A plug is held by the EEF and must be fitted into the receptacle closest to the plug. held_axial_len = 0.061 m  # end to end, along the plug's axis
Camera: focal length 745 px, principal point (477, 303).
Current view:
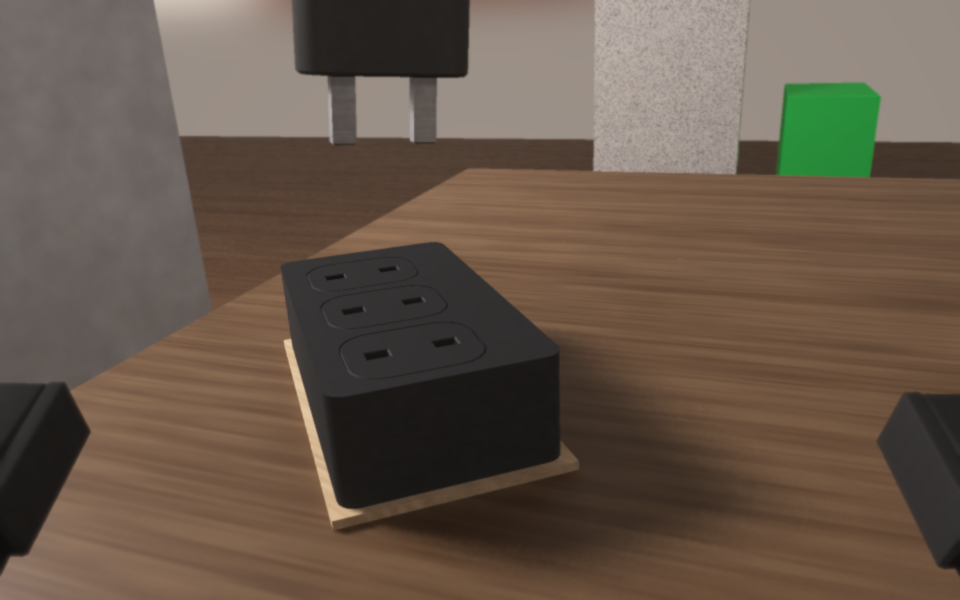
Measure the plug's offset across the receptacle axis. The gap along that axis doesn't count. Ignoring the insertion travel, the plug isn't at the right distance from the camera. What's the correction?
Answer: Move it farther from the camera.
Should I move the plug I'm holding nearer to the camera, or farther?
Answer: I should move it farther.
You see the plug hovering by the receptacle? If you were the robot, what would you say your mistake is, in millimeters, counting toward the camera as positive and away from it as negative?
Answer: +9.8 mm
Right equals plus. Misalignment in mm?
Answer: -2.8 mm
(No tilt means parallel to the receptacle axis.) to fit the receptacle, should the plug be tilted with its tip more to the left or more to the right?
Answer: right
